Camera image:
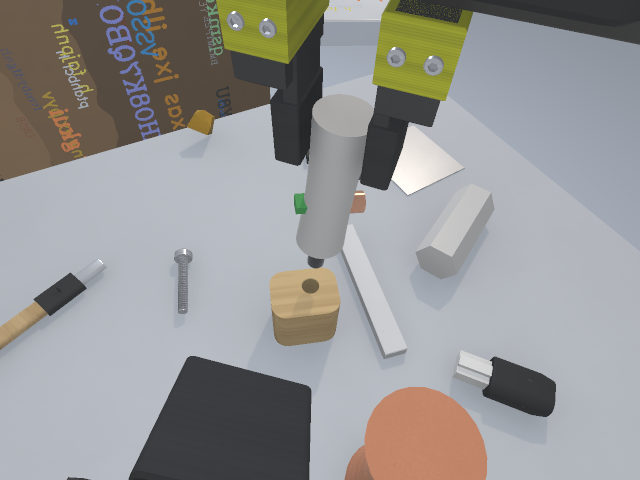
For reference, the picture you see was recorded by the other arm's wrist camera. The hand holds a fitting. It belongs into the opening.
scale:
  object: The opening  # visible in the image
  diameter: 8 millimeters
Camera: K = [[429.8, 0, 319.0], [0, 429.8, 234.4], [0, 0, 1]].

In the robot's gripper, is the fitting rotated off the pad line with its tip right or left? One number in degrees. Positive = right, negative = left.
-5

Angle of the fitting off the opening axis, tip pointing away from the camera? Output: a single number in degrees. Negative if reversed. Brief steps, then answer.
If it were straight, the fitting would be seen about 35° from end-on
It's seen about 34° from end-on
Its tail end leans 35 - 34 = 1° toward the camera, so its tip points away from the camera
Answer: 1

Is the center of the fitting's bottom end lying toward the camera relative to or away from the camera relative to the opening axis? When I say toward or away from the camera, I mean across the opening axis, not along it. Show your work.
Tip at (315, 261), opening at (310, 285)
Gap along the axis ≈ 13.0 mm
Pushed straight in, it lands at (314, 277)
Its miss has a component of 8.6 px away from the camera
Scale that way ≈ 1.81 px/mm
Offset = 8.6 / 1.81 = 4.8 mm
Answer: away

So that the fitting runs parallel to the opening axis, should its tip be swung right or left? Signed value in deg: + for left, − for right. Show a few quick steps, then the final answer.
Tip at (315, 261)
50 mm back along its center line: (331, 185)
If it were straight, that would be at (320, 182)
The difference has a component of 11.0 px right
At about 2.79 px/mm, that's 11.0 / 2.79 = 3.9 mm
Its tail end leans asin(3.9 / 50) = 4° that way, so its tip points left
Answer: -4

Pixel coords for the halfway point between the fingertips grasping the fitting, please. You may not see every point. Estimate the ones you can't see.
(339, 153)

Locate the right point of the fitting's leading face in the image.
(323, 262)

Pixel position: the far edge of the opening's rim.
(310, 278)

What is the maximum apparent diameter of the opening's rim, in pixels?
17 px

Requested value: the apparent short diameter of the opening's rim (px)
15 px

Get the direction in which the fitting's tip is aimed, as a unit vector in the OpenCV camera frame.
[-0.12, 0.60, 0.79]
